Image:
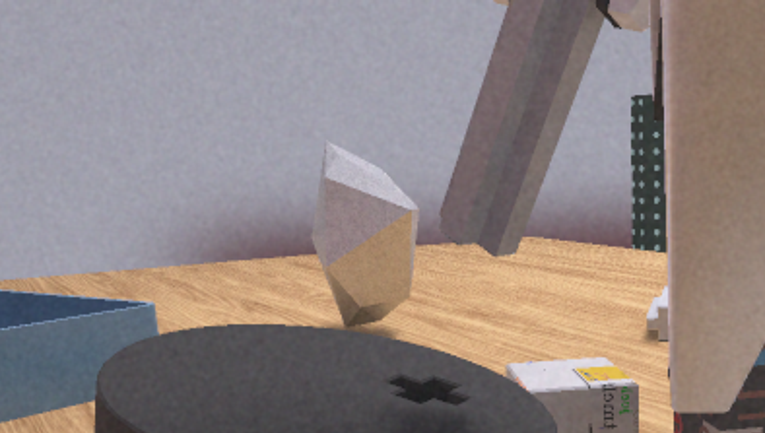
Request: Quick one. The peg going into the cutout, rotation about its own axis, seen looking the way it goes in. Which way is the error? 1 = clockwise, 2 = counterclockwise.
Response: 1
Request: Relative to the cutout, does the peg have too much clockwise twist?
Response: Yes.
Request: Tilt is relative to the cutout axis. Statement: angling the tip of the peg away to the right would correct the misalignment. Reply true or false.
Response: true
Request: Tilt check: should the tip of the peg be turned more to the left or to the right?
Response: right
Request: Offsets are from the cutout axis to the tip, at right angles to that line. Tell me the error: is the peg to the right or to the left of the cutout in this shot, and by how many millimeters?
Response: To the right, 4.6 millimeters
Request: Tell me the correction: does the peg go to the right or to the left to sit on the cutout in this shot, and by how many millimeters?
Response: To the left, 4.6 millimeters
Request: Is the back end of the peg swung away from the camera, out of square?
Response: No
